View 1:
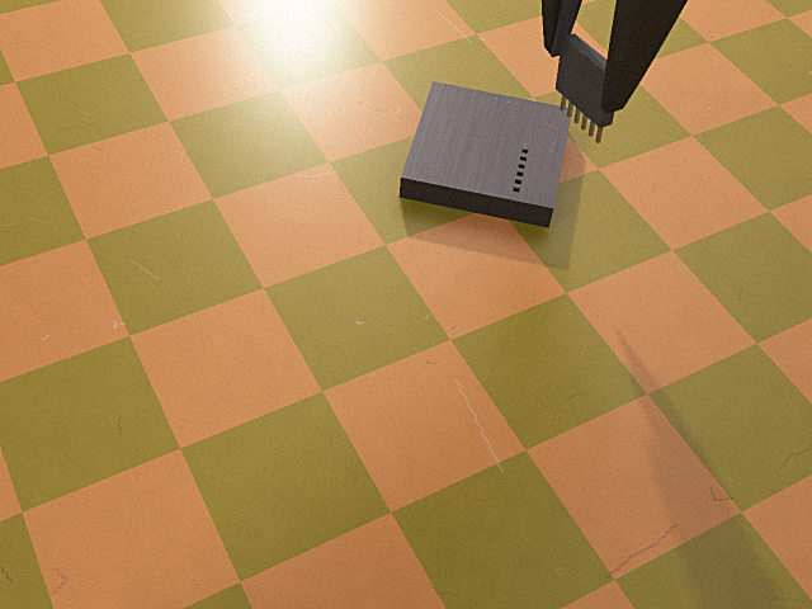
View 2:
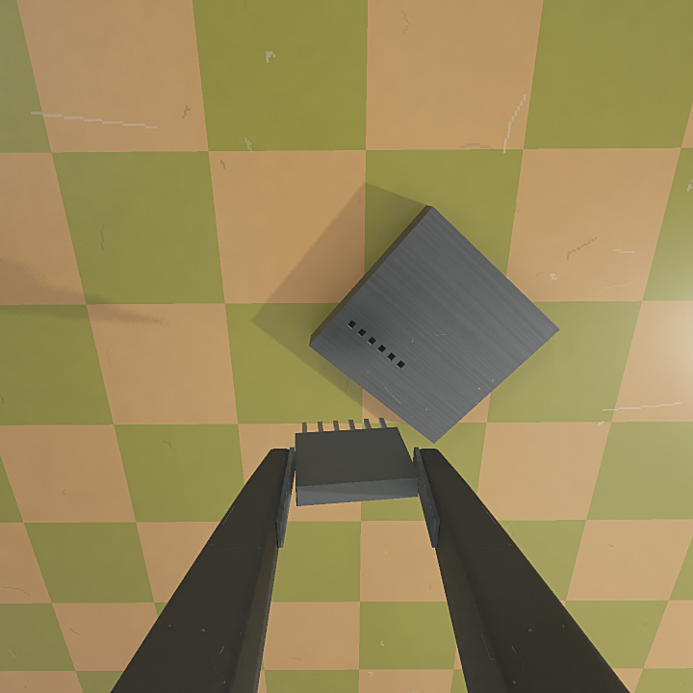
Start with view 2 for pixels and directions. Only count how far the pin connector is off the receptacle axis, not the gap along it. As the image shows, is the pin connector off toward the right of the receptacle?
No

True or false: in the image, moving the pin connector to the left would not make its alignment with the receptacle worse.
False

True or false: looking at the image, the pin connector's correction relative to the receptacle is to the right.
True

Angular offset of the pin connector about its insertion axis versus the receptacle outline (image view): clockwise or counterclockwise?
counterclockwise

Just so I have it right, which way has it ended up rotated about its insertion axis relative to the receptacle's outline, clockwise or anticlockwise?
Anticlockwise

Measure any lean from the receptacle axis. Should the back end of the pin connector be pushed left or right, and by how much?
Left, 6°

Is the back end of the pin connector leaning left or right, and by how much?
Right, 6°

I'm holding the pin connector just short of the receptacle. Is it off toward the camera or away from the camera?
It's off away from the camera.

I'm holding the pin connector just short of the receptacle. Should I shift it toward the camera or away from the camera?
I should shift it toward the camera.
